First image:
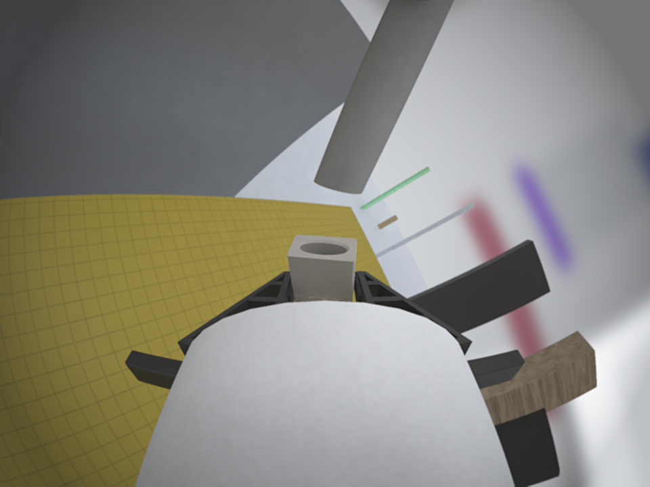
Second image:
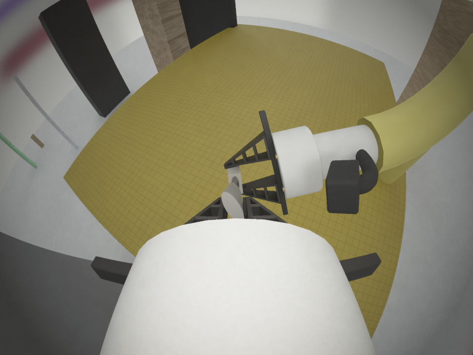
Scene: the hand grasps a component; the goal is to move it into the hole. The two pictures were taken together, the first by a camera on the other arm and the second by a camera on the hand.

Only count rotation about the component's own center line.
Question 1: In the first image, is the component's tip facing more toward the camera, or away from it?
away
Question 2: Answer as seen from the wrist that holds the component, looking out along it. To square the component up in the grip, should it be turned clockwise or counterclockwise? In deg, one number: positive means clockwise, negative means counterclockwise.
31
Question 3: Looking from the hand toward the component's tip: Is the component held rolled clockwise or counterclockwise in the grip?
counterclockwise
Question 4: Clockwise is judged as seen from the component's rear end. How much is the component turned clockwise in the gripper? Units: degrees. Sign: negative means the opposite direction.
-31
